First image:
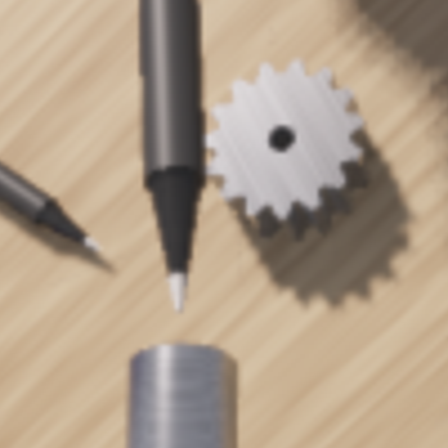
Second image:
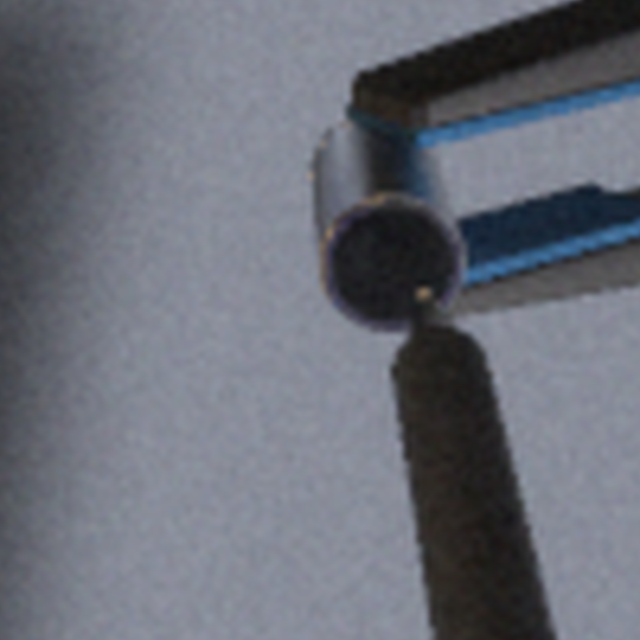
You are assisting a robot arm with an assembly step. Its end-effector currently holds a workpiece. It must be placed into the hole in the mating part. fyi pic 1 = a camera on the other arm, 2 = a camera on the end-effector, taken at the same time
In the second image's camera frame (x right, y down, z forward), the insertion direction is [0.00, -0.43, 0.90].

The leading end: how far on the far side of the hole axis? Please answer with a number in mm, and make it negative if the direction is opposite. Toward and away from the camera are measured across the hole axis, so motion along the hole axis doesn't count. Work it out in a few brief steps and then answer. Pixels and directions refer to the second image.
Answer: The second image: leading end at [423, 291], hole at [392, 266]
The first image: leading end at [179, 311], hole at [182, 364]
Let g be the gap along the axis, d the offset away from the second image's camera, and s the offset to the right in the second image
s ≈ 2.7 mm
In the second image it looks 3.1 mm out along the axis: 0.33 g + 0.94 d - 0.02 s = 3.1
In the first image it looks 7.2 mm out along the axis: 0.92 g + 0.06 d + 0.39 s = 7.2
Solving: g = 6.6 mm, d = 1.0 mm
So: 1.0
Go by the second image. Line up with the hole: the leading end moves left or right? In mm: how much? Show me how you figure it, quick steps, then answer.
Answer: Leading end at [423, 291], hole at [392, 266]
Gap along the axis ≈ 6.6 mm
Pushed straight in, it lands at [419, 269]
Its miss has a component of 25.7 px right
Scale that way ≈ 9.53 px/mm
Offset = 25.7 / 9.53 = 2.7 mm
So: Left, 2.7 mm
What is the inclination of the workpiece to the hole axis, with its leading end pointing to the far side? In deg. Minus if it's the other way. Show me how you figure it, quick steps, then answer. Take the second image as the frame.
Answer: Leading end at [423, 291]
50 mm back along its center line: [470, 521]
If it were straight, that would be at [464, 497]
The difference has a component of 25.3 px to the far side
At about 10.91 px/mm, that's 25.3 / 10.91 = 2.3 mm
Its tail end leans asin(2.3 / 50) = 3° that way, so its leading end points to the near side
So: -3
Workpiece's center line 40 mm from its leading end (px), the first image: [171, 61]
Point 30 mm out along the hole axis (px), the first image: [185, 173]
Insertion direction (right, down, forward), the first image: [-0.01, 0.96, -0.27]
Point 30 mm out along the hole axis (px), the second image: [410, 372]
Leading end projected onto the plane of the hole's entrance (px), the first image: [179, 355]
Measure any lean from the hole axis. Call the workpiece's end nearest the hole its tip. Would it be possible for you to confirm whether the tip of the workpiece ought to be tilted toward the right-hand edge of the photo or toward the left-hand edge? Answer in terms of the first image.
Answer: It ought to be tilted toward the left-hand edge.
